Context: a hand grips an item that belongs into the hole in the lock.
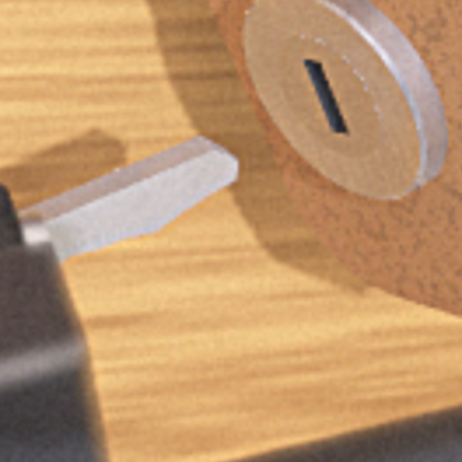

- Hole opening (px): (326, 96)
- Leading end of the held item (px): (229, 162)
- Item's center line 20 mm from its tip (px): (59, 235)
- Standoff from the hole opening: 12 mm
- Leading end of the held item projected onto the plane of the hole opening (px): (321, 105)
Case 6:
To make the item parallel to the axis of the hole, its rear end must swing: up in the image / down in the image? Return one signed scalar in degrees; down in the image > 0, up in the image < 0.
8
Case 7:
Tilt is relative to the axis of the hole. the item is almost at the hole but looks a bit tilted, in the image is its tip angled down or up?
its tip is angled down.
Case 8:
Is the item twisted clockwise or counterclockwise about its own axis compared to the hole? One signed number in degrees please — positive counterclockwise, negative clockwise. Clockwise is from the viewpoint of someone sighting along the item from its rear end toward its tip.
-28
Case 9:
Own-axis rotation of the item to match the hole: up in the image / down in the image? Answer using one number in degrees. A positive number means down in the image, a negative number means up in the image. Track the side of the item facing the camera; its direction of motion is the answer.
-28
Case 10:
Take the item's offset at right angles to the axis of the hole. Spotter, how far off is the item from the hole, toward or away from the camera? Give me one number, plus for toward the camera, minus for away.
-2 mm
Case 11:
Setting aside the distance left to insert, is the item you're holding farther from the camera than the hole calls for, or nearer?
Farther
